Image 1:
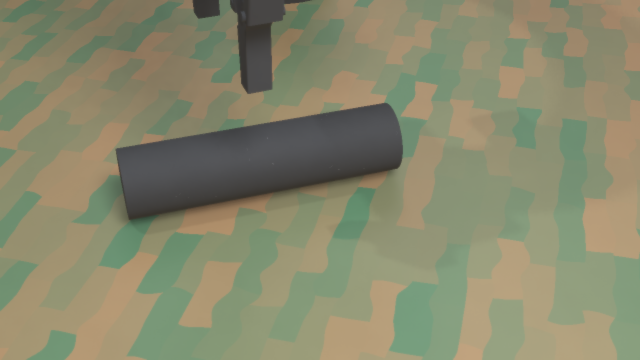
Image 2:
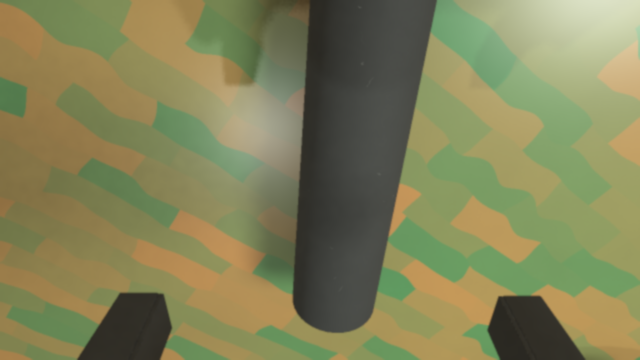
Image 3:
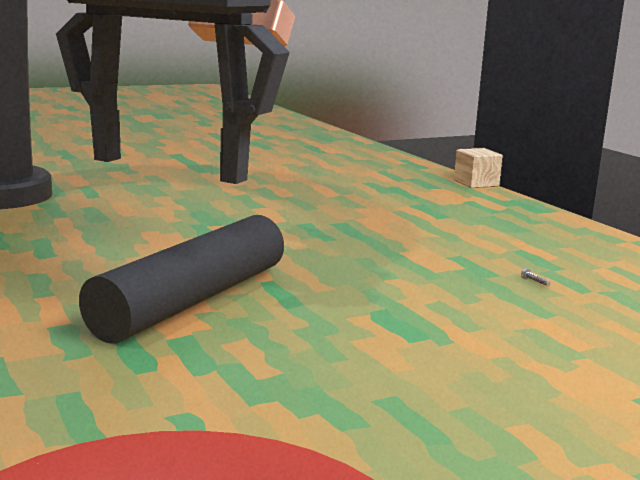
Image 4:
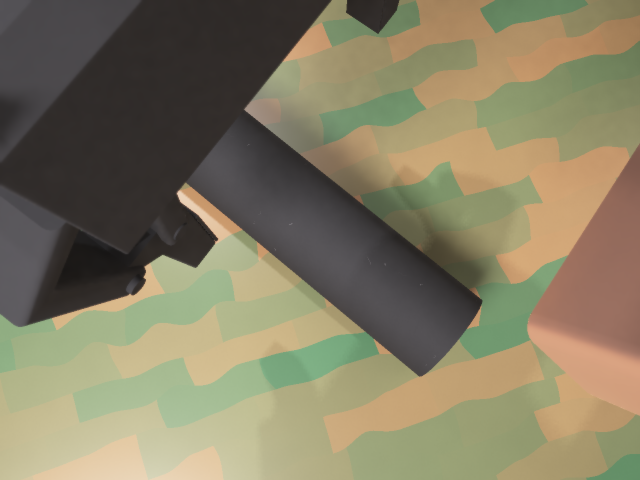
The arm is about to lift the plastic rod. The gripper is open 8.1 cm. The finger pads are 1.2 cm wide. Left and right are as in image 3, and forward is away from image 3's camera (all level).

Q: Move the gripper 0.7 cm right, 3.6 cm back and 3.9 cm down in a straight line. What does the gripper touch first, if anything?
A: Nothing
